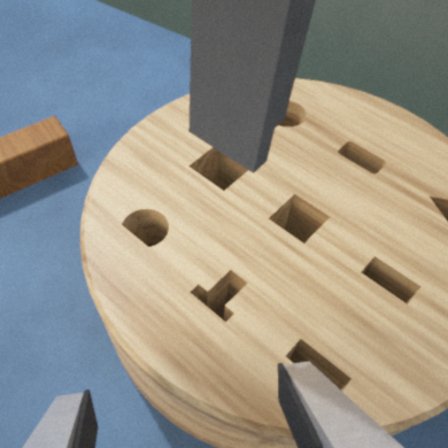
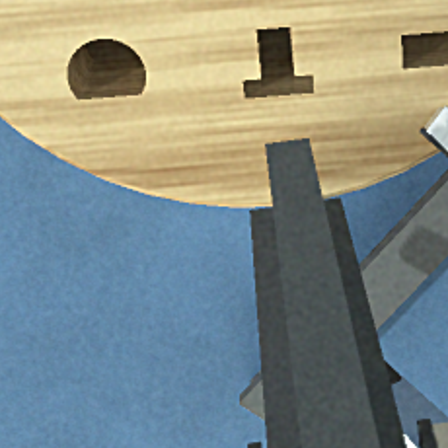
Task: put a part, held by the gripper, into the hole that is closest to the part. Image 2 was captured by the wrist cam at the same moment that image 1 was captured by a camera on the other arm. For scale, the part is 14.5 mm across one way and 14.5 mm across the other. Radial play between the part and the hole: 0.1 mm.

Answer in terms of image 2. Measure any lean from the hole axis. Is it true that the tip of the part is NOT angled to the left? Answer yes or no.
no
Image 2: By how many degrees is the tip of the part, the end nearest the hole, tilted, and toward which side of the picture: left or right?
2° to the left
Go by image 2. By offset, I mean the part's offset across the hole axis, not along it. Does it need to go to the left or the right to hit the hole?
left
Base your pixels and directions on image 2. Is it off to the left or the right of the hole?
right
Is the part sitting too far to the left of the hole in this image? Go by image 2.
No
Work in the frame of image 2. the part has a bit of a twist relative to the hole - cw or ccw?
ccw
